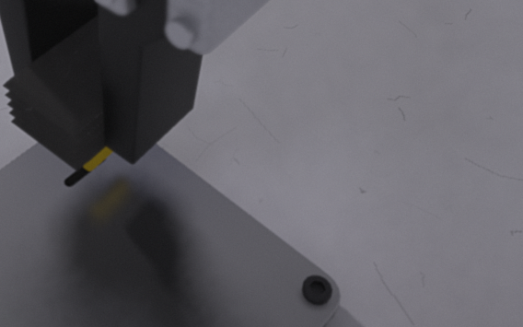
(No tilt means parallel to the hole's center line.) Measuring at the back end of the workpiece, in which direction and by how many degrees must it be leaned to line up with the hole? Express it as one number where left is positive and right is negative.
+3°
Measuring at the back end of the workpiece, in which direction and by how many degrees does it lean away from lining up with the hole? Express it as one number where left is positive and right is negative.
-3°
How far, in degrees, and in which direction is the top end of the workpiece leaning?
3° to the right
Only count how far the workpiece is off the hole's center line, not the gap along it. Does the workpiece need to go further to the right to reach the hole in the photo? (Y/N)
N
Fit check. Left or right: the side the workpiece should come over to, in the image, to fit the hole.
Left
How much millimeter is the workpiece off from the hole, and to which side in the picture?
5.1 mm to the right
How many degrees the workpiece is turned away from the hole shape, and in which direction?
5° counterclockwise
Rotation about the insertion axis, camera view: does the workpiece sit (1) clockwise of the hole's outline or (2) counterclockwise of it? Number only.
2
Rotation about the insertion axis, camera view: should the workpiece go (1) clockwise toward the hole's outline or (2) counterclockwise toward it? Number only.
1
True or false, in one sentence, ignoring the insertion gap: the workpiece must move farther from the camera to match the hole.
True, it must move farther from the camera.
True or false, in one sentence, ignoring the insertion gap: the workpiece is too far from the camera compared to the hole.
False, it is not too far from the camera.
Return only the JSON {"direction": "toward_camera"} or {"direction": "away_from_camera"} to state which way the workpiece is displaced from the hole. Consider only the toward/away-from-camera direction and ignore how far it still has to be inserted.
{"direction": "toward_camera"}
